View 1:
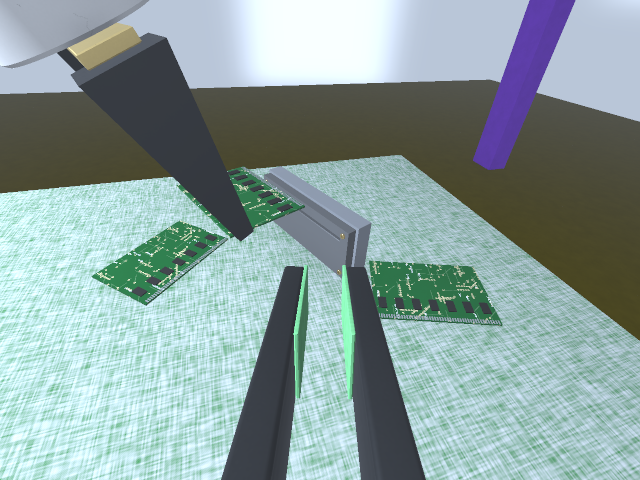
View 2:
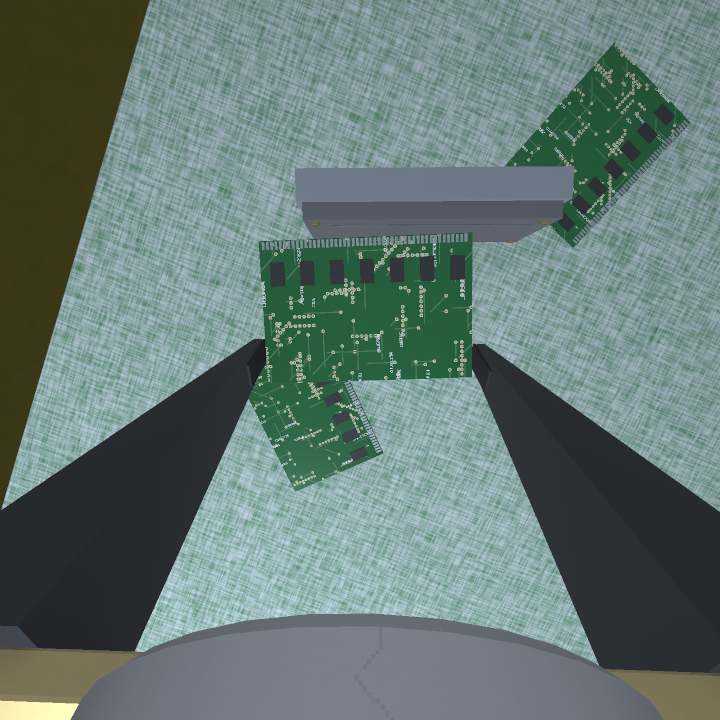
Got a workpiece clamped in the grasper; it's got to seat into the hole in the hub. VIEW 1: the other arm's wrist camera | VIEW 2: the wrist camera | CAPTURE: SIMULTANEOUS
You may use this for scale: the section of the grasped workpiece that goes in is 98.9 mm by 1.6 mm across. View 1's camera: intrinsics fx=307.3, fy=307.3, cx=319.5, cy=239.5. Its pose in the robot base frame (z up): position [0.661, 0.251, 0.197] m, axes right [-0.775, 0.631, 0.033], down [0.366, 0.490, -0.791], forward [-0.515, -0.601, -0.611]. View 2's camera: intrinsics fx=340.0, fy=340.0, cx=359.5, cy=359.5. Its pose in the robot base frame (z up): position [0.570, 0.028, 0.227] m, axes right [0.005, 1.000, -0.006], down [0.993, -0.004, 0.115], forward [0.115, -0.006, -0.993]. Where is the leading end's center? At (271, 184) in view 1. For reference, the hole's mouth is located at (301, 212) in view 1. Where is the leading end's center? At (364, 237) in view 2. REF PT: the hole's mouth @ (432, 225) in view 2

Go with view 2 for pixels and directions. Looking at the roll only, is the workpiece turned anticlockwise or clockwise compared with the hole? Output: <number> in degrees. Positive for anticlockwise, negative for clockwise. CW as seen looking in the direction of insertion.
1
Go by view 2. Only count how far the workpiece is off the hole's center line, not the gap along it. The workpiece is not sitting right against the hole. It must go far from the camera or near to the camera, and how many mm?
Far from the camera, by 19 mm.
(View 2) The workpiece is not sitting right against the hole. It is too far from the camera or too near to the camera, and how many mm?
Too near to the camera, by 19 mm.
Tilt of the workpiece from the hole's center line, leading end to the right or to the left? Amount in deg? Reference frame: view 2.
2° left
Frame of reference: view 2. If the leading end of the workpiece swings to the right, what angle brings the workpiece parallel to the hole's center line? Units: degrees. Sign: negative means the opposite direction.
2
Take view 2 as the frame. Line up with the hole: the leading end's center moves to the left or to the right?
Right
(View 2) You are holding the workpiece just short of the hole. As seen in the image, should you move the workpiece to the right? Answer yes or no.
Yes
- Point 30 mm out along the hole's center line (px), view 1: (273, 223)
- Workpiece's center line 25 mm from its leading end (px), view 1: (247, 192)
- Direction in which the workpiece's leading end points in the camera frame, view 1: [0.76, -0.38, 0.53]
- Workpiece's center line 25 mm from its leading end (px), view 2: (366, 291)
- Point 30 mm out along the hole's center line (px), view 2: (431, 285)
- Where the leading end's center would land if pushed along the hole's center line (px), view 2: (364, 216)
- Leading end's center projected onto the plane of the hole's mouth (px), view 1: (279, 182)
